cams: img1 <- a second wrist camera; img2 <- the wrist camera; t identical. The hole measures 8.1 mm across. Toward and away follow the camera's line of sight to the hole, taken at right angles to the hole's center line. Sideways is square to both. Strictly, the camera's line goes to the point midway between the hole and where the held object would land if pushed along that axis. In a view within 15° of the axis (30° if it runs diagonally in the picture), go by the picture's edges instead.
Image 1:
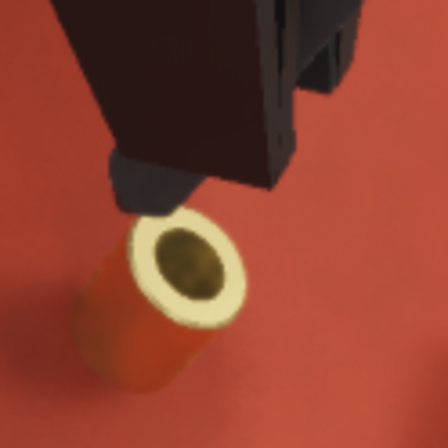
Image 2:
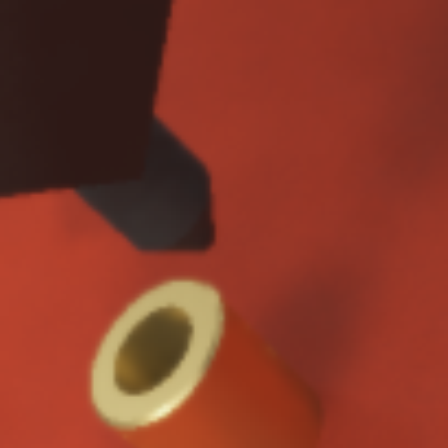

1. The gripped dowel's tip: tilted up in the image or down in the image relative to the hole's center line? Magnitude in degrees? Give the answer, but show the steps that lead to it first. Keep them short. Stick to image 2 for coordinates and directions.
Tip at (207, 242)
10 mm back along its center line: (125, 164)
If it were straight, that would be at (128, 161)
The difference has a component of 3.8 px down in the image
At about 14.14 px/mm, that's 3.8 / 14.14 = 0.3 mm
Its tail end leans asin(0.3 / 10) = 2° that way, so its tip points up in the image
Answer: 2° up
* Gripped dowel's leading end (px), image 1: (123, 206)
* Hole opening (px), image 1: (190, 264)
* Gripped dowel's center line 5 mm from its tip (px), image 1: (147, 177)
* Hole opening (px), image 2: (152, 350)
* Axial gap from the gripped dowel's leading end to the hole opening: 2.9 mm
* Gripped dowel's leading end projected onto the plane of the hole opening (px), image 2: (228, 265)
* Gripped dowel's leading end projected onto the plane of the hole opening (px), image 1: (110, 222)
